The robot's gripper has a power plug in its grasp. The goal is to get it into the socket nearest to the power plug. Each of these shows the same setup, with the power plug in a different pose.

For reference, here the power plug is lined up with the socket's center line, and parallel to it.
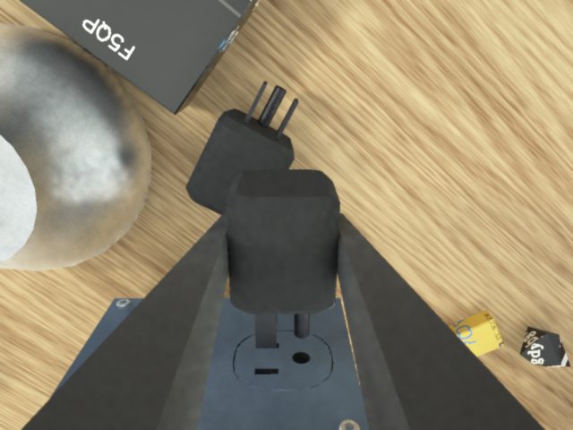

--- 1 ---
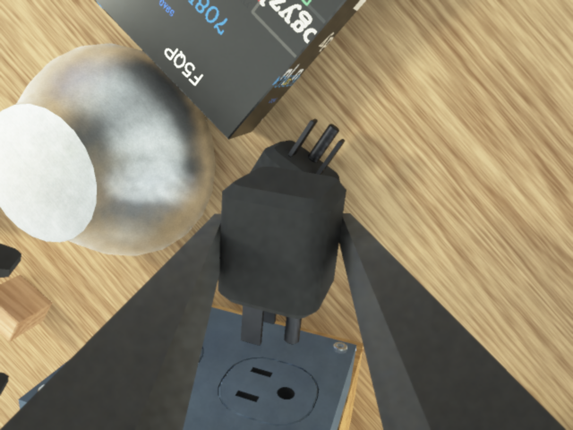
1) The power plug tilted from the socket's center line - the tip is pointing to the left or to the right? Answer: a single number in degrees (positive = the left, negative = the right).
0
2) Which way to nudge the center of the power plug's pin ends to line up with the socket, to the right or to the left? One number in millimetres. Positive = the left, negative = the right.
0.0
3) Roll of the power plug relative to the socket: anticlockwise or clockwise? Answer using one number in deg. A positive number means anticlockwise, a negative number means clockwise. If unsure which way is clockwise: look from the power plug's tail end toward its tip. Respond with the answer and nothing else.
0
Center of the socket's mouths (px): (269,388)
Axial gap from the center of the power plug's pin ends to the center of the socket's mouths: 20.2 mm

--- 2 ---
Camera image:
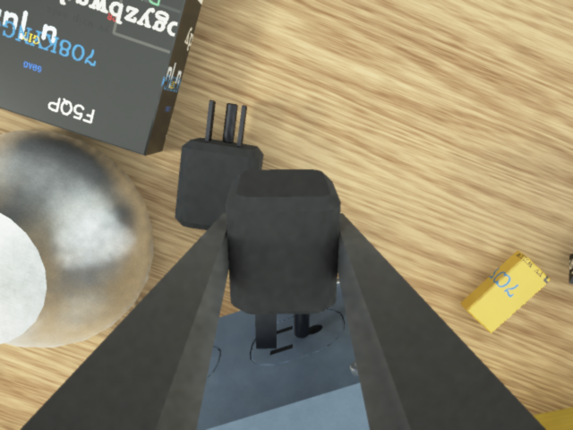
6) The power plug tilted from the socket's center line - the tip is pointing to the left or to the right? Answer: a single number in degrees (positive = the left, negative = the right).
18
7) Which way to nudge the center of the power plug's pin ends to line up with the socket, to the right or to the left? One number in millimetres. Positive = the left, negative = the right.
-4.1
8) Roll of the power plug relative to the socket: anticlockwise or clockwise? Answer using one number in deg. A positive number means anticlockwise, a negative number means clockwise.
1
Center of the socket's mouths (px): (296,335)
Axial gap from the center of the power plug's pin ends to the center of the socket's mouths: 2.8 mm

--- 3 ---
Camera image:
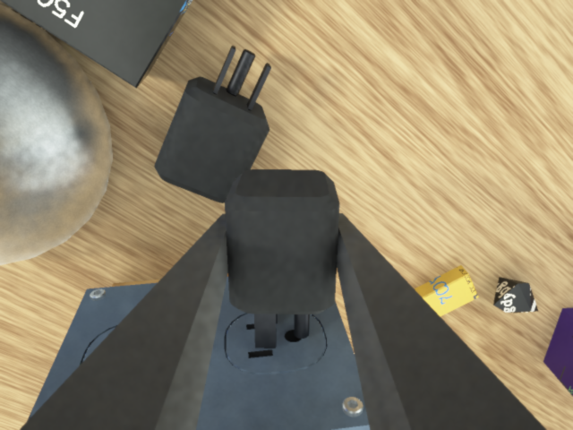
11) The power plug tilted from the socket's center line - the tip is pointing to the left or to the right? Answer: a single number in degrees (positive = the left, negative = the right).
2
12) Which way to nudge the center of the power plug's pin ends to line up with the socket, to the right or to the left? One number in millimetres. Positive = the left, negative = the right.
2.5
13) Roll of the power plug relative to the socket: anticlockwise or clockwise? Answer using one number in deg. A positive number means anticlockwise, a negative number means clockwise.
-8
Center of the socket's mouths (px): (275,337)
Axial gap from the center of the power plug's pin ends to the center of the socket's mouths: 0.8 mm

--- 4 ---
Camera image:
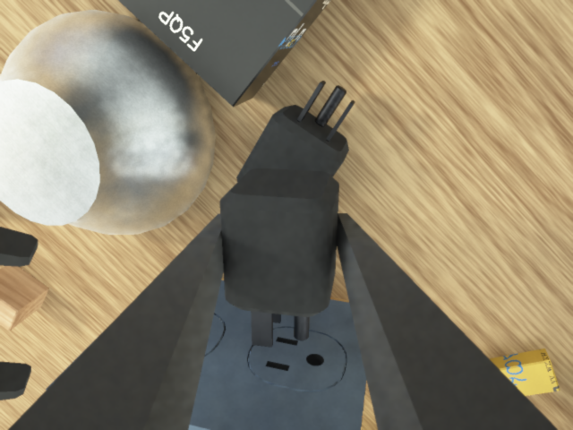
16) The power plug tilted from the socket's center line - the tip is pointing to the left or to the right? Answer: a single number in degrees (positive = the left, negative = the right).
-3
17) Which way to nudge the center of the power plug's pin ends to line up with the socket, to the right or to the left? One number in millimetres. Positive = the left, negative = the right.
-5.1
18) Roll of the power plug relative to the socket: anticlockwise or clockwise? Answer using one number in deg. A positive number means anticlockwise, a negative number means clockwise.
3
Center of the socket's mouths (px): (297,356)
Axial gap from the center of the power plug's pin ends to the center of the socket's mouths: 9.8 mm

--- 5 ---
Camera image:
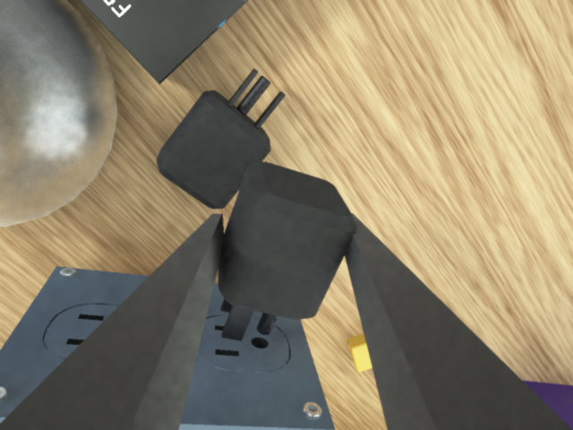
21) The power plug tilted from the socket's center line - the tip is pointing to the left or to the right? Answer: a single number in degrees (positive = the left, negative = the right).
9
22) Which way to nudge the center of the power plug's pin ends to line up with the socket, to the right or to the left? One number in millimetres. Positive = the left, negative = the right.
0.3
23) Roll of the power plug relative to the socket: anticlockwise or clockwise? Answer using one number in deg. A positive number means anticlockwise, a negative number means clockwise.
1
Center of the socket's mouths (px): (242,341)
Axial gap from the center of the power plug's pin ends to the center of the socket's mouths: 6.7 mm

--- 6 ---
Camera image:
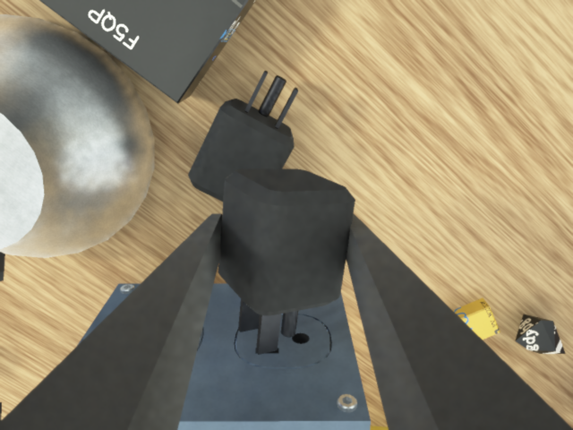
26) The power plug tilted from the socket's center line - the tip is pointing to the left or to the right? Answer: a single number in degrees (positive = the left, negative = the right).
6
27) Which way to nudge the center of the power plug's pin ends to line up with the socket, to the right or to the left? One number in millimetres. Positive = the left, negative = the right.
-3.7
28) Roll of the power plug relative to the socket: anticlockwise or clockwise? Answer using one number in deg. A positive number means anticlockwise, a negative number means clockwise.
29
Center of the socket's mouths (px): (283,338)
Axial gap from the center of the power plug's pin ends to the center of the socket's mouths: 6.6 mm

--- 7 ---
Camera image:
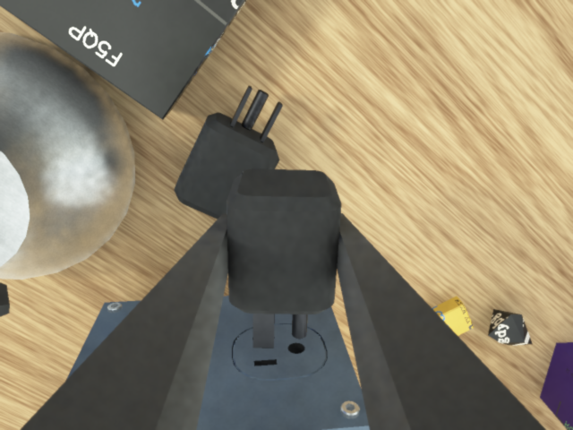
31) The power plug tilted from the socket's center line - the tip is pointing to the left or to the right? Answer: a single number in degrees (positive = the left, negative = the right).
1
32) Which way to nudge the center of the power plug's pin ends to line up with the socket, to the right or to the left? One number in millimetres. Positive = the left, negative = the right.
0.4
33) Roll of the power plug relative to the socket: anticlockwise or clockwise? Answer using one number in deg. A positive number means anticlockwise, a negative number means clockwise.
-6
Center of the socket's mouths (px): (279,349)
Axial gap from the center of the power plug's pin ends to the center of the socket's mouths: 11.1 mm
